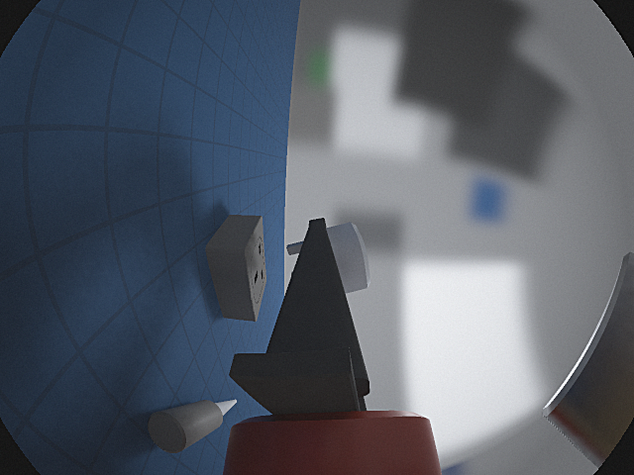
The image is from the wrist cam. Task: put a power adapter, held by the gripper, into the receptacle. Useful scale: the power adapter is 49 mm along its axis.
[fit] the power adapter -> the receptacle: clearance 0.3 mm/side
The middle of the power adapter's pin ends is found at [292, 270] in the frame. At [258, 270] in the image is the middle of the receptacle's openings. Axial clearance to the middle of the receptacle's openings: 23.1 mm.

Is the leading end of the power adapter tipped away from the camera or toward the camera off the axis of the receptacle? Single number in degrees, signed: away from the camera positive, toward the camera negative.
8
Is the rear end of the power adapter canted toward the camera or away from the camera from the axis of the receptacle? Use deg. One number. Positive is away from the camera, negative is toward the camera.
-8
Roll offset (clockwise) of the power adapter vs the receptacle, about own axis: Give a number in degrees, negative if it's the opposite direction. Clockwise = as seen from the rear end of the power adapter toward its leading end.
0
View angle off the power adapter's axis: 79 degrees
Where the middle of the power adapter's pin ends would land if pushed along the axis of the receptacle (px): [258, 269]
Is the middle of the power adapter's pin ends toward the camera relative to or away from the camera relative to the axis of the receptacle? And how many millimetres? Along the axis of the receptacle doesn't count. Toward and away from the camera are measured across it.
Unclear from this view: probably between 2.0 mm toward and 12.0 mm away. I'd look again from closer, or from another side.
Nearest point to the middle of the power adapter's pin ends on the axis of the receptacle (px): [291, 272]
